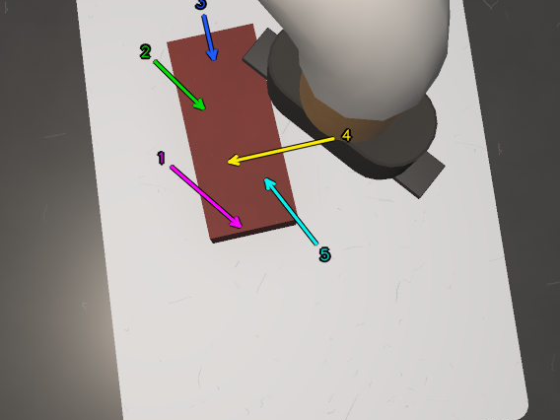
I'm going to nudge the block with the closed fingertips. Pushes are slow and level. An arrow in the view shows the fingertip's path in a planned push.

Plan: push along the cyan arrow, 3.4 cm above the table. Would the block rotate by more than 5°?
No.
